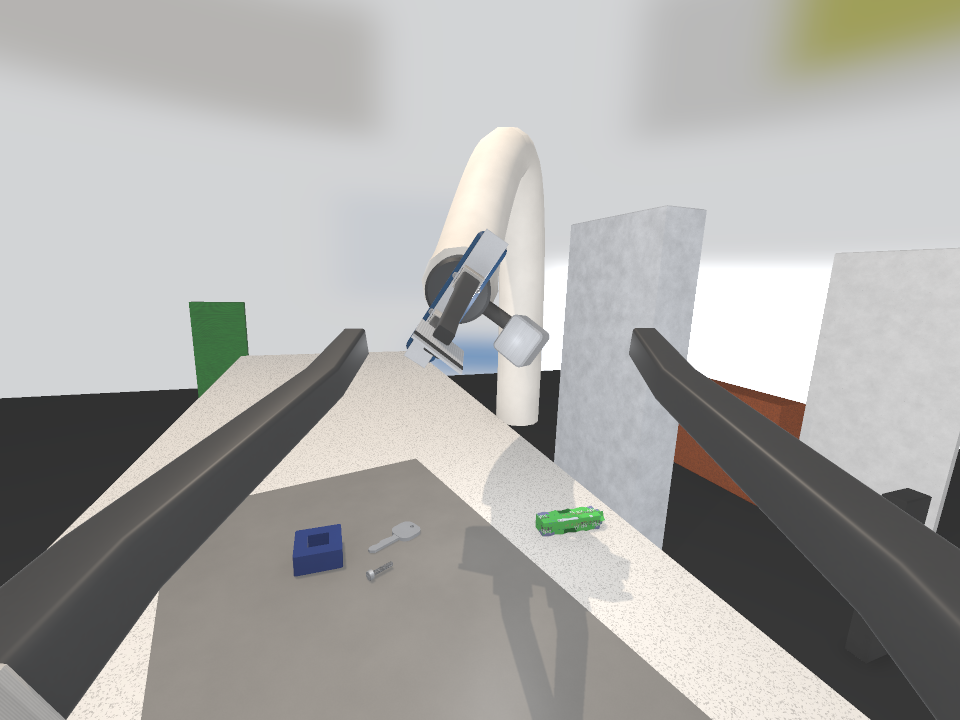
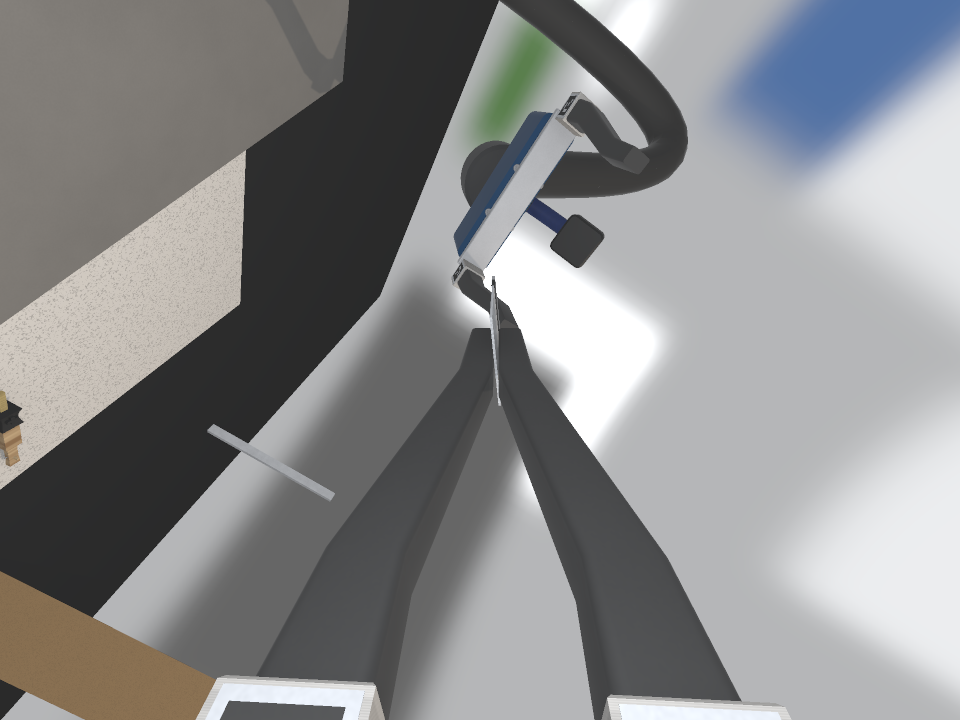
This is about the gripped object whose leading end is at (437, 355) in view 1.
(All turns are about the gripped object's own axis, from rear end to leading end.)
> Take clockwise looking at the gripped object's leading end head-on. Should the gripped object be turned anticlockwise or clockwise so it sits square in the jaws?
anticlockwise

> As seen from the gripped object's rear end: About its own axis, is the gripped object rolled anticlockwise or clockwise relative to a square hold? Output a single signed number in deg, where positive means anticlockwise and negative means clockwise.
5

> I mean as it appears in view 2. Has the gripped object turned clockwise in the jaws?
no

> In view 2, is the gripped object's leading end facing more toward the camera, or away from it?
away

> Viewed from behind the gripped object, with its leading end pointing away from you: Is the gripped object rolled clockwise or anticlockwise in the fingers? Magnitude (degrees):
anticlockwise, 5°
